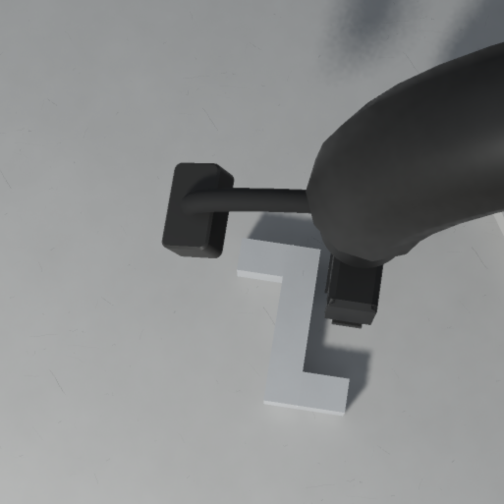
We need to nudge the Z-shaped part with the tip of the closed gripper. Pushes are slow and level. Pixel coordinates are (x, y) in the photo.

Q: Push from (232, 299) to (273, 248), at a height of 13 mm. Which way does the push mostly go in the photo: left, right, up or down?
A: up

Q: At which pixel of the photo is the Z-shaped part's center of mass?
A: (292, 326)

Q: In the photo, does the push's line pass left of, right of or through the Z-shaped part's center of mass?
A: Left of it

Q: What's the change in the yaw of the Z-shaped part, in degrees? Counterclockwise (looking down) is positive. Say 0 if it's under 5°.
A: -20
